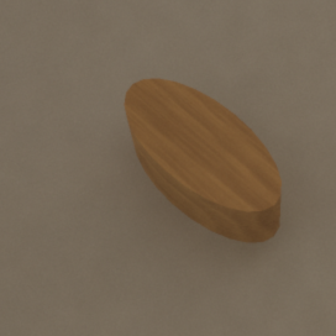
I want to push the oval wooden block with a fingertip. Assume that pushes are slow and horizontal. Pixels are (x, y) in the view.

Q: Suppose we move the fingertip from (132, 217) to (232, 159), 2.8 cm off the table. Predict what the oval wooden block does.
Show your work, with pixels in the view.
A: In the view, it goes mostly right.
The center of mass is at (202, 159). Projected to the push's height, it's at (201, 149).
The push's line passes below the center of mass.
Pushing right, below the center of mass, turns it counterclockwise.
Answer: It slides, and turns counterclockwise by about 20° (seen from above).
